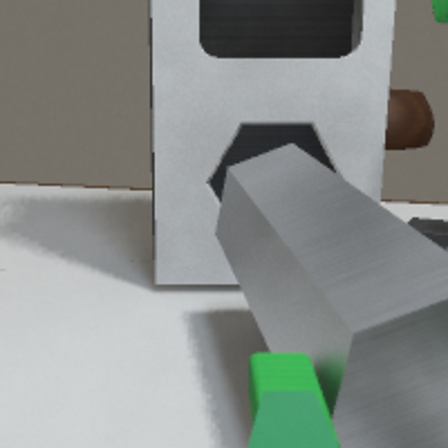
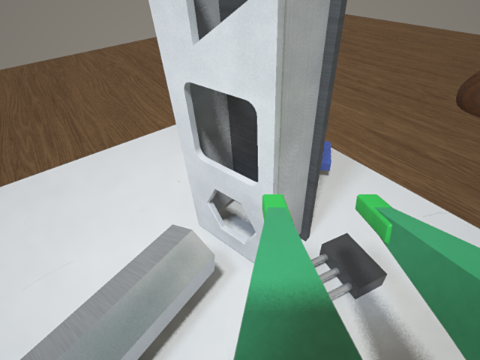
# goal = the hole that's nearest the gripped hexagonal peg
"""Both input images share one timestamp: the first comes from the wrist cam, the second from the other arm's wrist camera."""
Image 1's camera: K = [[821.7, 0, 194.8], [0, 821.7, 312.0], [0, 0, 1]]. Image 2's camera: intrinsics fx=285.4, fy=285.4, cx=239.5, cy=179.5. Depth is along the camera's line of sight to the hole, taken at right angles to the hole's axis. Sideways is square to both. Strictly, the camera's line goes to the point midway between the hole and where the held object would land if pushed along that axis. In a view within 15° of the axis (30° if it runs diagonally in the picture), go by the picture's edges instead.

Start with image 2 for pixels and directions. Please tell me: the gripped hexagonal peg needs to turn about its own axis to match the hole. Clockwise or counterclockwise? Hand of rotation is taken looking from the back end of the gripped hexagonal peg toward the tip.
Clockwise
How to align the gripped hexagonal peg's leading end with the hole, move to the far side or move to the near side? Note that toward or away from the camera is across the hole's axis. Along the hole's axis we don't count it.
Near side
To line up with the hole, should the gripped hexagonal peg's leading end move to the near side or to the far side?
Near side
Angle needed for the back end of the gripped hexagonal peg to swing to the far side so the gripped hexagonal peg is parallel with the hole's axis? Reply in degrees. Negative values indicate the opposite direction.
3
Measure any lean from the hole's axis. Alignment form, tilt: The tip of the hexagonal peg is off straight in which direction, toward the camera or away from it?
The tip is off straight by 3° away from the camera.
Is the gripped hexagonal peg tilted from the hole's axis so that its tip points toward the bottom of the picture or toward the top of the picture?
Up
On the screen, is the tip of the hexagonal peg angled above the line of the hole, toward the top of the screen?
Yes
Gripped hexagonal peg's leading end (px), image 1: (278, 209)
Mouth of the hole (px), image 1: (275, 184)
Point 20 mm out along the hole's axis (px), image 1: (281, 196)
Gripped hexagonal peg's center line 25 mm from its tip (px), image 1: (296, 231)
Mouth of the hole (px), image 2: (230, 217)
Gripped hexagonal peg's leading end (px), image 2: (193, 247)
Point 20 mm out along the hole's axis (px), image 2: (208, 236)
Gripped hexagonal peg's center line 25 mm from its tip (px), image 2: (163, 278)
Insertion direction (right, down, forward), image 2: [0.66, -0.51, 0.55]
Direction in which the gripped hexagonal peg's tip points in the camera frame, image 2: [0.58, -0.55, 0.60]
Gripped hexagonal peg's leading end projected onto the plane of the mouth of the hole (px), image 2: (228, 217)
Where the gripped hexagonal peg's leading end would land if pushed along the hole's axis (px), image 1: (268, 189)
